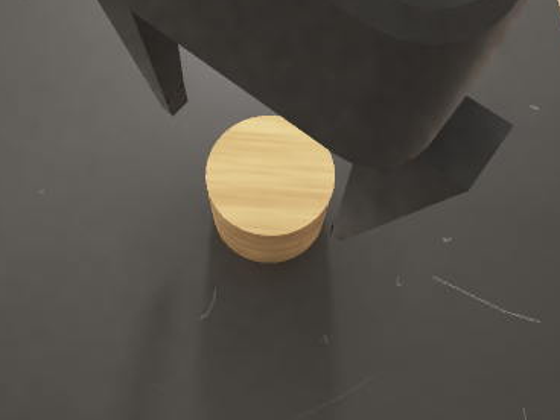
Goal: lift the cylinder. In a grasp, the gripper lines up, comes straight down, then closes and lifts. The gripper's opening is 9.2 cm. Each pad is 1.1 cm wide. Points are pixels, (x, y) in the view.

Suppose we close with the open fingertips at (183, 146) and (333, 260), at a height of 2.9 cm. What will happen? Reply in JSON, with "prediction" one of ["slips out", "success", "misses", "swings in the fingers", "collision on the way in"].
{"prediction": "success"}
